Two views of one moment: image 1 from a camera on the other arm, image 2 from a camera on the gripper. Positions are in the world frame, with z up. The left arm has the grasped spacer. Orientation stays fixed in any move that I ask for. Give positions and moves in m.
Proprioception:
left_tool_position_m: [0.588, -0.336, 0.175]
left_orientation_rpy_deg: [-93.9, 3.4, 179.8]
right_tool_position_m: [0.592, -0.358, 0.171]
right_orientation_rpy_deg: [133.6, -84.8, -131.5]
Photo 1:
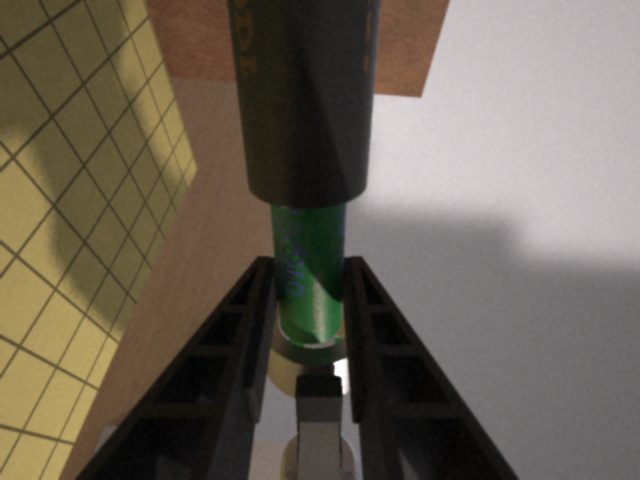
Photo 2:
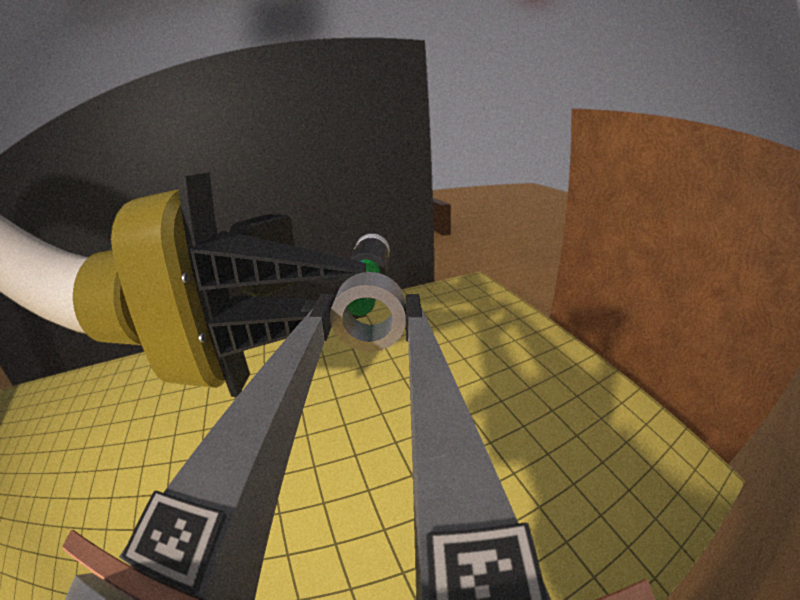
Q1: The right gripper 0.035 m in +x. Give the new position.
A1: [0.627, -0.358, 0.171]
